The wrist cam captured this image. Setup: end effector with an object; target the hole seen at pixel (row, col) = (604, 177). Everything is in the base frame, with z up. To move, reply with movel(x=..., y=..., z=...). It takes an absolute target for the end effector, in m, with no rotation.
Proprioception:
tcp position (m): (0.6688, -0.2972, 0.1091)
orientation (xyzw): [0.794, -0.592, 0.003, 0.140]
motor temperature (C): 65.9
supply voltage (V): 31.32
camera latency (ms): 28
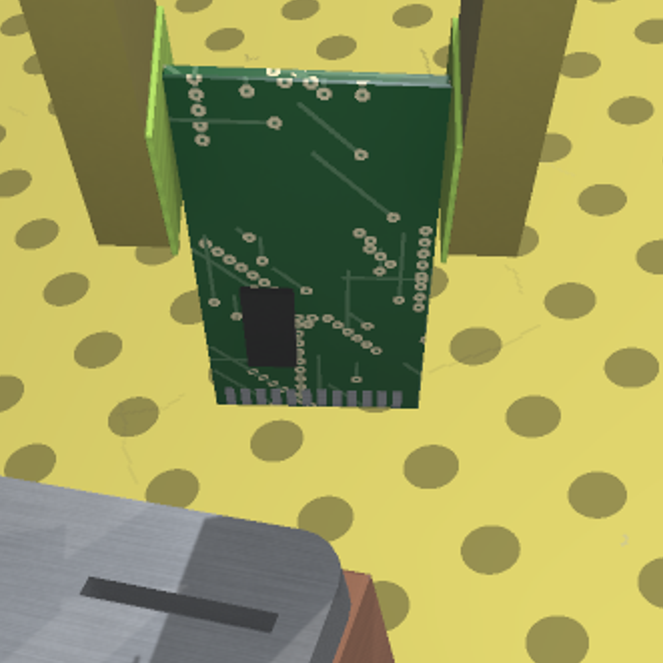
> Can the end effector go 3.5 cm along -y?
movel(x=0.6688, y=-0.3322, z=0.1091)
